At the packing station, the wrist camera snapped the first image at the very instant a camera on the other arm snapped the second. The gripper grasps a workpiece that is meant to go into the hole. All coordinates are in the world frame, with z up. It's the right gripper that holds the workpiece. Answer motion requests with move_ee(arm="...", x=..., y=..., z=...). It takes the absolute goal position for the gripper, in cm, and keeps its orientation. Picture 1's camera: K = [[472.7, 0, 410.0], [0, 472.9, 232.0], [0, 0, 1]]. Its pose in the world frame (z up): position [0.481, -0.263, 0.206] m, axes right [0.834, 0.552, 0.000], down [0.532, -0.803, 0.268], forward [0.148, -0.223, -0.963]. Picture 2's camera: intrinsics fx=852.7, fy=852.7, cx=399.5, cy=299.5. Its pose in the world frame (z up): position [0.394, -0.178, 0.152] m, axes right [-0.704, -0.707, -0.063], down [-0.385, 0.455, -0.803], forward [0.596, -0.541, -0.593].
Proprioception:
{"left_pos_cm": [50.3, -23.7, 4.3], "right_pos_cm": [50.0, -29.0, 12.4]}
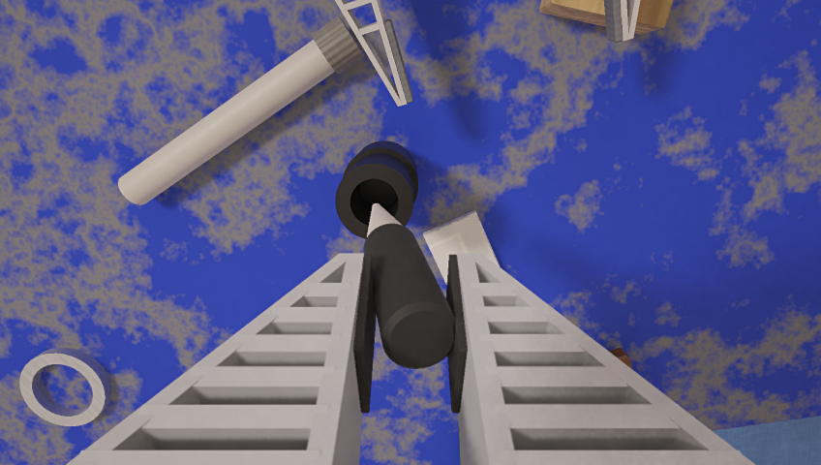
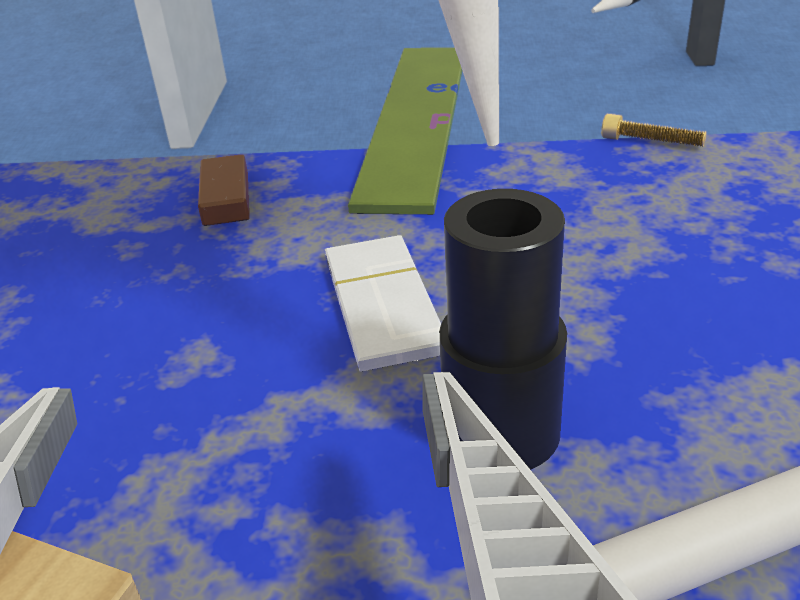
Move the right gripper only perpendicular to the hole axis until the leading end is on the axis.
move_ee(arm="right", x=50.0, y=-29.3, z=12.4)
